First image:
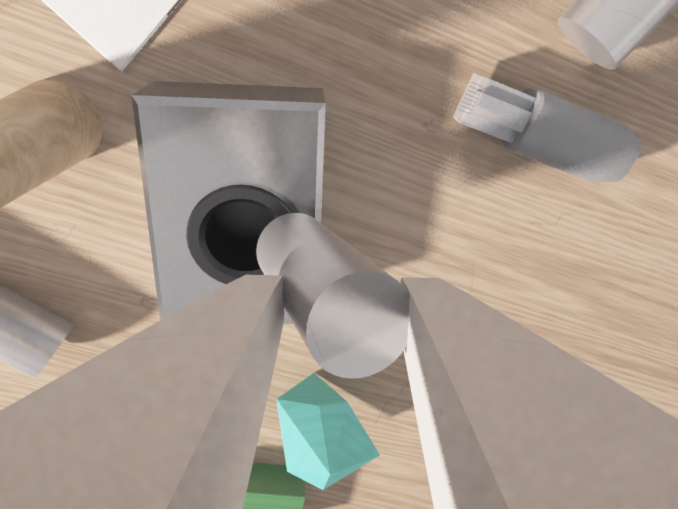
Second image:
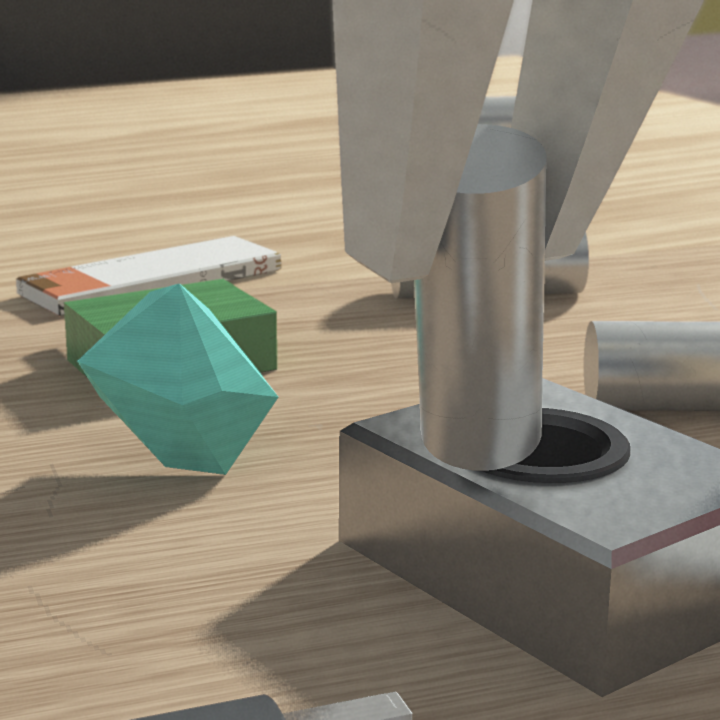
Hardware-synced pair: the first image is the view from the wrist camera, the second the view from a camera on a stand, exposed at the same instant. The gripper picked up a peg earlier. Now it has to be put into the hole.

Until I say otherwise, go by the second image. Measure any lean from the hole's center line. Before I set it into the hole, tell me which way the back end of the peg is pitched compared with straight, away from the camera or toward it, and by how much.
Toward the camera by 18°
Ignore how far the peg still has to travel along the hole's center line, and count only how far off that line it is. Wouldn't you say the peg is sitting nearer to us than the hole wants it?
Yes
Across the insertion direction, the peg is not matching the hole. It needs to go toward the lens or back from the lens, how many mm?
Back from the lens, 8.3 mm.
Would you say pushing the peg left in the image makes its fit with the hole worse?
Yes
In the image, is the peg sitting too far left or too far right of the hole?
Left
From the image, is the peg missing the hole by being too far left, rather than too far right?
Yes
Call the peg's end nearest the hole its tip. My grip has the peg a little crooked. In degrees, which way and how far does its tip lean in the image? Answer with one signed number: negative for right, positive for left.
-2°
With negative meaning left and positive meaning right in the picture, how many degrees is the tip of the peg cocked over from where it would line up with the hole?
2°
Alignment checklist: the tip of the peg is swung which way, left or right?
right
